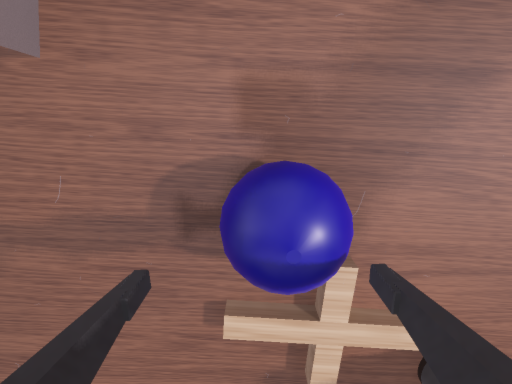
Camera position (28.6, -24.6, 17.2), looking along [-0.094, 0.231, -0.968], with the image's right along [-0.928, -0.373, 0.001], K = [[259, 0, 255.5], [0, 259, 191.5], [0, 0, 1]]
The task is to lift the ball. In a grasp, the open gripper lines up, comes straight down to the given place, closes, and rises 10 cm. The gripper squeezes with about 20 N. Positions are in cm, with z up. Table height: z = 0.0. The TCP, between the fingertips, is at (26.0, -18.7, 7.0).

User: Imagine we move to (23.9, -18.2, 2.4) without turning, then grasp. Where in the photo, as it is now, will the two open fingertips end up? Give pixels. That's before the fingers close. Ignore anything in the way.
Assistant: (208, 253) and (363, 249)

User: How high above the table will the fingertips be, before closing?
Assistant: 2.4 cm

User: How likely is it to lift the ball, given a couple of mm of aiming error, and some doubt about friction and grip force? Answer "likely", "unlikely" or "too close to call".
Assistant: too close to call

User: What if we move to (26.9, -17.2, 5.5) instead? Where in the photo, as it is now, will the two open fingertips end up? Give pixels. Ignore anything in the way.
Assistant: (136, 280) and (326, 275)

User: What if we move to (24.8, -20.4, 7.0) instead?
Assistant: (188, 254) and (412, 249)

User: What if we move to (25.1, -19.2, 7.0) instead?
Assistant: (172, 275) and (392, 270)
